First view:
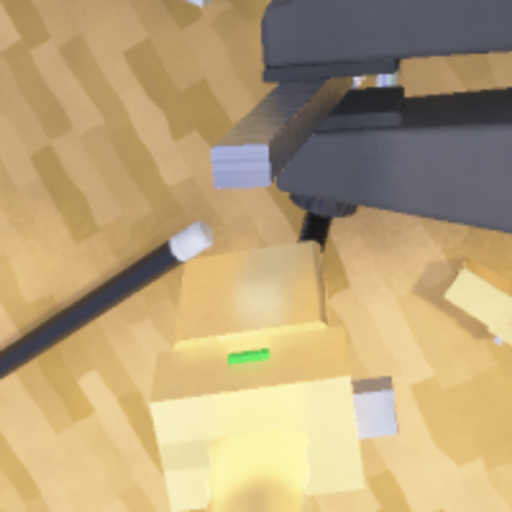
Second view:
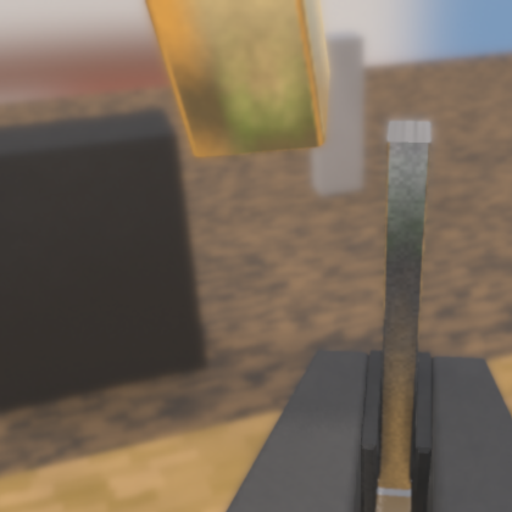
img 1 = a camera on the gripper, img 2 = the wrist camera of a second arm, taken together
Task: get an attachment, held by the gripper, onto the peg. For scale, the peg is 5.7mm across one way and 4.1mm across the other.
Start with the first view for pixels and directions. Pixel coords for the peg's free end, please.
(240,166)
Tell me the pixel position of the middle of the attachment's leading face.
(259,304)
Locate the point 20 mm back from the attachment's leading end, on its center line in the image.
(258,396)
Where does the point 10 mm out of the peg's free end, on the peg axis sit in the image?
(214,195)
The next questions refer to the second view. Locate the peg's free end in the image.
(409,130)
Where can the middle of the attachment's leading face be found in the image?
(265,113)
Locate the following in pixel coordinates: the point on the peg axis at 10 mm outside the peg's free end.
(414,18)
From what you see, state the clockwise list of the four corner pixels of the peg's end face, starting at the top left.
(388,119), (431,120), (431,142), (386,141)
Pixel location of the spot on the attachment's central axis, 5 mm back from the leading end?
(254,63)
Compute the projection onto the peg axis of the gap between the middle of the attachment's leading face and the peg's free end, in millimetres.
2
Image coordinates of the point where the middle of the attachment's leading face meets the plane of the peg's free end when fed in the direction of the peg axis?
(266,133)
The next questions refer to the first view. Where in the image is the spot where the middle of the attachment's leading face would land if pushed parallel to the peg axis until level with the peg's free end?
(263,298)
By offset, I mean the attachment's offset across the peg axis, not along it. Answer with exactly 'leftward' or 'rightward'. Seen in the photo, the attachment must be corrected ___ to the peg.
leftward
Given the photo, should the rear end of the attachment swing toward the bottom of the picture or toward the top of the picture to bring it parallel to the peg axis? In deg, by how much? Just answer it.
2.9 degrees up
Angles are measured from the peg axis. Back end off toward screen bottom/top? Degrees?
Toward screen bottom, 2.9°
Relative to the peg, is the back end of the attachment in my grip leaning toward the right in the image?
Yes
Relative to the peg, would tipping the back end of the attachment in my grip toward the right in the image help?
No
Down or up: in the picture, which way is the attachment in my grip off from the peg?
down
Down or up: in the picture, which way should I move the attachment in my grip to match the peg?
up
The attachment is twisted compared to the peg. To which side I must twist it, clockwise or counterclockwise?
Clockwise
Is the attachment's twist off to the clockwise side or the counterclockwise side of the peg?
counterclockwise
